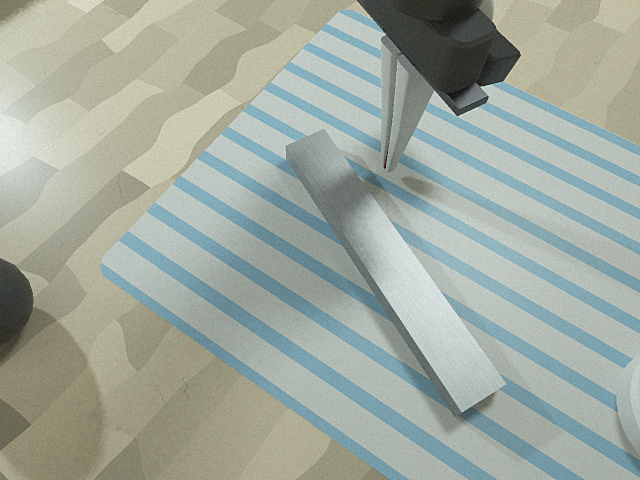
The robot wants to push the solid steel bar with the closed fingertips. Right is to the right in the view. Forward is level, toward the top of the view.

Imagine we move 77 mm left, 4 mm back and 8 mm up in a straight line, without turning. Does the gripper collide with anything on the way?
Yes
